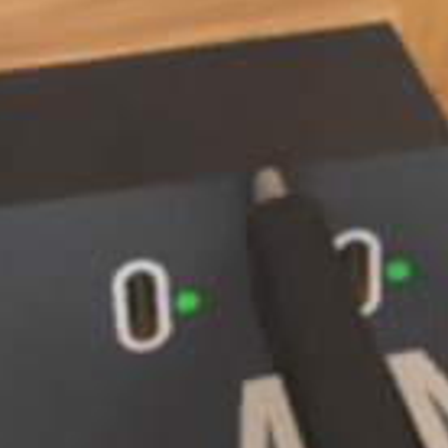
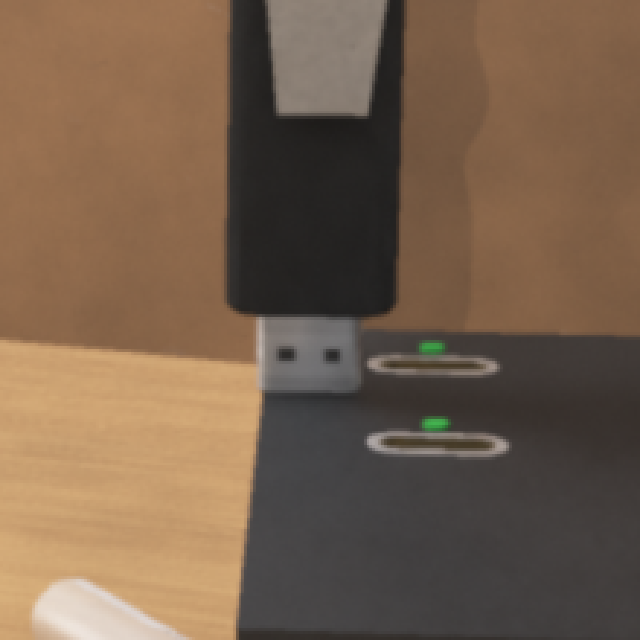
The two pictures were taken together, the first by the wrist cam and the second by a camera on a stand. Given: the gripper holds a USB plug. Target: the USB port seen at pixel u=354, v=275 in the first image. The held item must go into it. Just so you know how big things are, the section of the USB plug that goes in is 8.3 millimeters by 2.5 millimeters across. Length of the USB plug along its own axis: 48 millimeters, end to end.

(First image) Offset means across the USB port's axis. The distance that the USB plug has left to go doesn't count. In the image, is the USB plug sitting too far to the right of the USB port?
No
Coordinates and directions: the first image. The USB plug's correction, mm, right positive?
5.3 mm
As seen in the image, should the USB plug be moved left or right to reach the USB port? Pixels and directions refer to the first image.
Right
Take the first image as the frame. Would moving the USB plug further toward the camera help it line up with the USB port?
No
